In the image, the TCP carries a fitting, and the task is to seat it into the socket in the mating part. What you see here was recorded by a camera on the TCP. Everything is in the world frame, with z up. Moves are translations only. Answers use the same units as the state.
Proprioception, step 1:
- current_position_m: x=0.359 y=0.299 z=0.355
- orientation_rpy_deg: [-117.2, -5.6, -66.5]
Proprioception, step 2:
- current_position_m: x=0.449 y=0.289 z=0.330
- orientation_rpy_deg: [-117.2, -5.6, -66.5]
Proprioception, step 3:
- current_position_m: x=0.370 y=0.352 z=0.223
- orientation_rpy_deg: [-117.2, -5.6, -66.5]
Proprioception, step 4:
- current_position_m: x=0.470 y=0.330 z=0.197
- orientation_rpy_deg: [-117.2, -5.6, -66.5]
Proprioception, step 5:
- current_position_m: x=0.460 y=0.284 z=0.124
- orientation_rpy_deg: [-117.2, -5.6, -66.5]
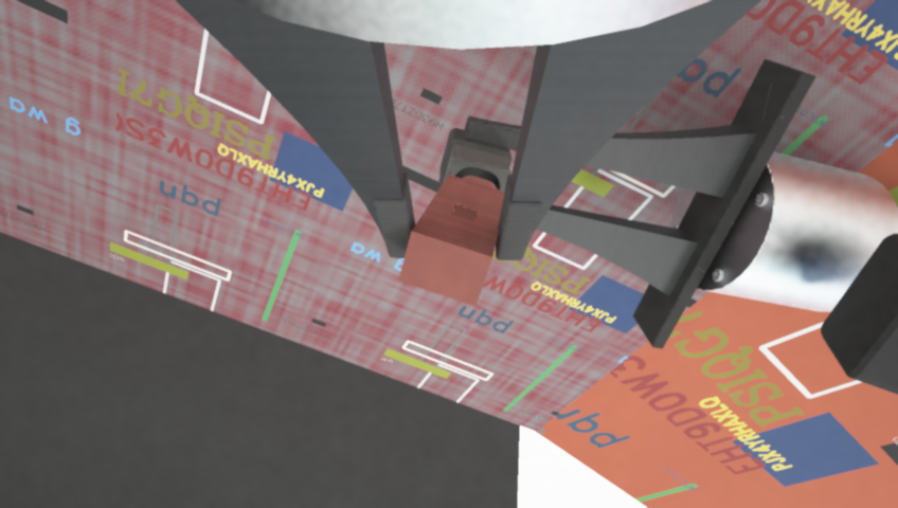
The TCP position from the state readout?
x=0.460 y=0.284 z=0.124

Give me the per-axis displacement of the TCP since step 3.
x=0.090 y=-0.068 z=-0.099
